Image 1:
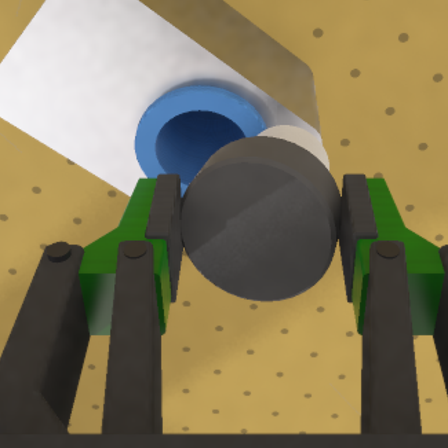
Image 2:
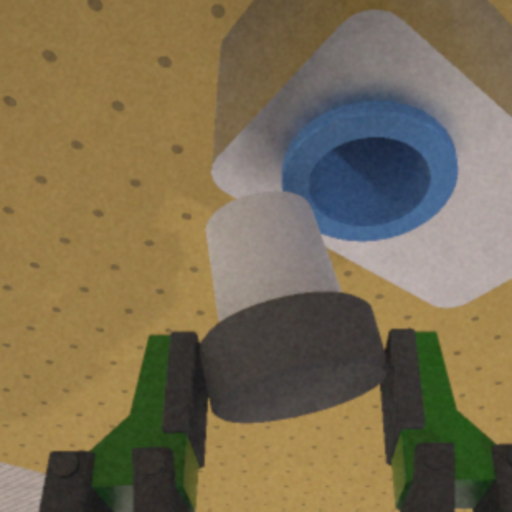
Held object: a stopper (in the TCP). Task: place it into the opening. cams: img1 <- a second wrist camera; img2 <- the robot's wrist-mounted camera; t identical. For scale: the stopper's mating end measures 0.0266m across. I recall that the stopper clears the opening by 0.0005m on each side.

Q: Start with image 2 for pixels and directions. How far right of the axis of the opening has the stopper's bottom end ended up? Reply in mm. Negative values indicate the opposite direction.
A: -24.8
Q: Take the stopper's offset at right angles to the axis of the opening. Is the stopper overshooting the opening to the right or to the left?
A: left
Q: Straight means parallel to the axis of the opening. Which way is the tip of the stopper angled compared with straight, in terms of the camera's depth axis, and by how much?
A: Toward the camera, 12°
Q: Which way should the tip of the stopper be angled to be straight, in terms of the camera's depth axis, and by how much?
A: Away from the camera, 12°
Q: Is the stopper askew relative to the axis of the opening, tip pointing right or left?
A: Left
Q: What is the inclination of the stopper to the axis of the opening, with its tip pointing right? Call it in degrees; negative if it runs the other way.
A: -12
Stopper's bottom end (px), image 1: [287, 164]
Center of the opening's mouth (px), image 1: [202, 150]
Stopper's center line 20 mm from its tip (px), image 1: [272, 194]
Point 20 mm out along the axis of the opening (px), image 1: [196, 191]
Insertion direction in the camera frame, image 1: [0.00, -0.52, 0.86]
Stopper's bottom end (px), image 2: [259, 222]
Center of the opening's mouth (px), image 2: [369, 185]
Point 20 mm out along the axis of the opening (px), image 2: [375, 255]
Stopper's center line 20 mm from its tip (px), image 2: [279, 304]
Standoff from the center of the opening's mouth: 9.4 mm
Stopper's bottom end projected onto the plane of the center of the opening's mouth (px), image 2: [260, 190]
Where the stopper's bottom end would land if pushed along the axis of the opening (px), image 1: [286, 146]
